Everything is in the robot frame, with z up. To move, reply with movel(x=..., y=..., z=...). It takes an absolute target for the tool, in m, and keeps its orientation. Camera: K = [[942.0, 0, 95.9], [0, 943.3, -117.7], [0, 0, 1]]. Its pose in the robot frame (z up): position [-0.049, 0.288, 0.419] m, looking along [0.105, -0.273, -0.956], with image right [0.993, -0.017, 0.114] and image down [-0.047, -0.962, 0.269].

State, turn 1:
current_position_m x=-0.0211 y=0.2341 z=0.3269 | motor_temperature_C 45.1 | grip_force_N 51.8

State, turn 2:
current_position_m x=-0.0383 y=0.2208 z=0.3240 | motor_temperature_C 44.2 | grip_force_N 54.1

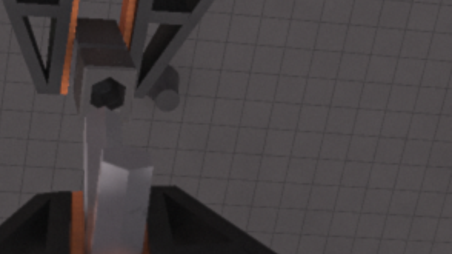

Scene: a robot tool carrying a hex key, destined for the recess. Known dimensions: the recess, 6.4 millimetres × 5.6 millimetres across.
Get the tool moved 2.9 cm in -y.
movel(x=-0.0383, y=0.1918, z=0.3240)
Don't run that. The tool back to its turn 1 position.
movel(x=-0.0211, y=0.2341, z=0.3269)
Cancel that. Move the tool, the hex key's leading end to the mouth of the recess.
movel(x=-0.0355, y=0.2165, z=0.3079)
